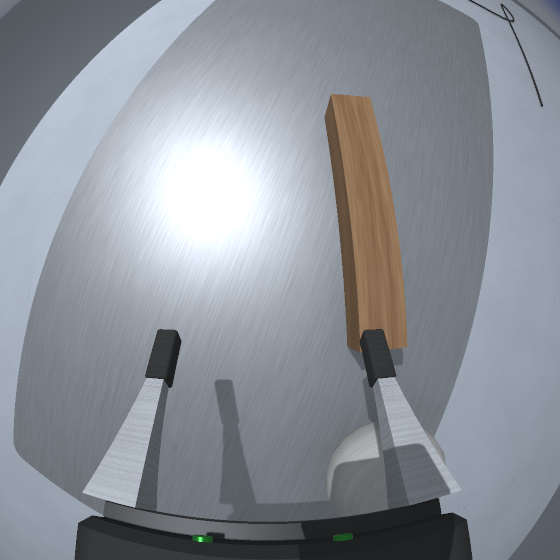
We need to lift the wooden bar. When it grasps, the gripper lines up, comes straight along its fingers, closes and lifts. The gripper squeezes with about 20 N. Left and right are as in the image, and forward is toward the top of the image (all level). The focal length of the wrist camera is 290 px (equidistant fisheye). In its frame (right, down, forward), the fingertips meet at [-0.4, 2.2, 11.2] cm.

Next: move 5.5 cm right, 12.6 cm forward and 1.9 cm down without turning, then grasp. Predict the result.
The fingers miss it, and close on air.
